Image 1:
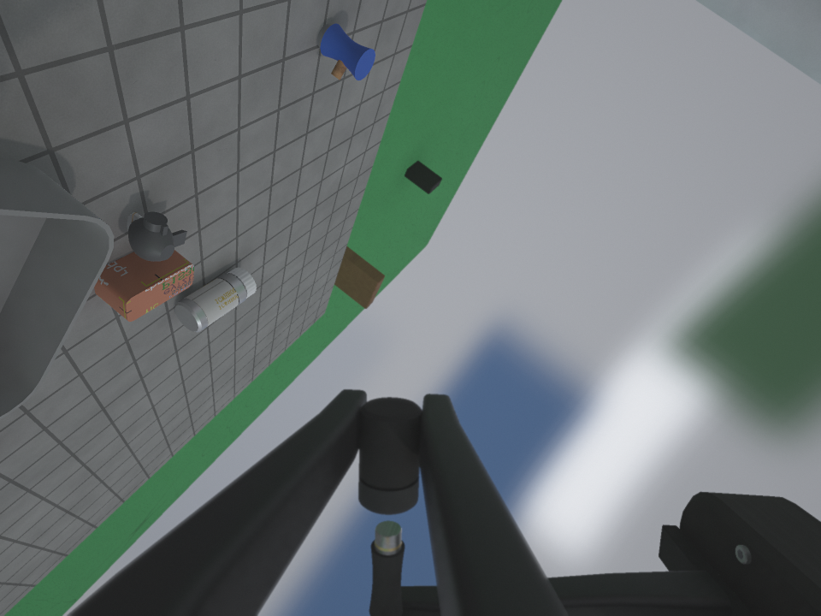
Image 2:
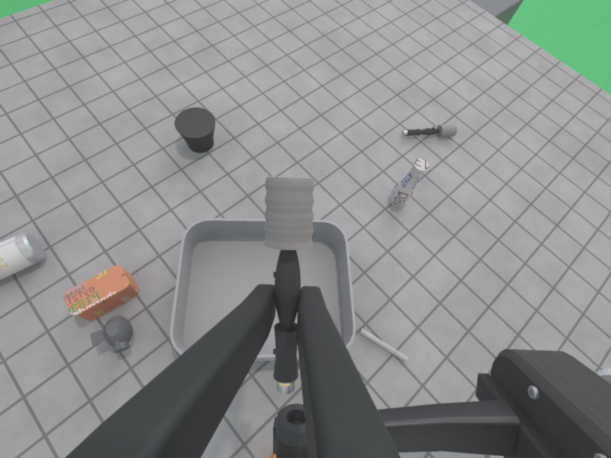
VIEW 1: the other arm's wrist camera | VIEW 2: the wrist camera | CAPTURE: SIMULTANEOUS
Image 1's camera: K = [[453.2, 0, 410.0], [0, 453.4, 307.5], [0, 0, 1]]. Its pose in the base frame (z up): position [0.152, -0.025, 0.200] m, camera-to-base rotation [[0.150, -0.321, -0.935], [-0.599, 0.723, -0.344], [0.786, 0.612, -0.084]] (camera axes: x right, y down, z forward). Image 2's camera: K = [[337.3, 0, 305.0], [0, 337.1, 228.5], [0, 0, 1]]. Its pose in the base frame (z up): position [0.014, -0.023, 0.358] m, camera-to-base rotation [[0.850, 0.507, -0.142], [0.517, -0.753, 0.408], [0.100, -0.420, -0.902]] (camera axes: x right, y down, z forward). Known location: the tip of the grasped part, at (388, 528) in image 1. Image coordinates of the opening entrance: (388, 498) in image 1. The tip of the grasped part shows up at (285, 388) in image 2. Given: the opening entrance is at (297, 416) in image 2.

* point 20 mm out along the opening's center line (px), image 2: (298, 367)
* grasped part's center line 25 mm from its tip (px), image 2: (286, 324)
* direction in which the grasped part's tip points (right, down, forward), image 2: [-0.03, 0.99, 0.17]
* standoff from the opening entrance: 11 mm
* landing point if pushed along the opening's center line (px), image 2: (284, 415)
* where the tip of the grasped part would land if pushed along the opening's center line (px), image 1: (389, 488)
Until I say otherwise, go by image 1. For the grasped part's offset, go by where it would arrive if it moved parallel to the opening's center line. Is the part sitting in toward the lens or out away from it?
out
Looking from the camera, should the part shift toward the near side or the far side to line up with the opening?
Near side
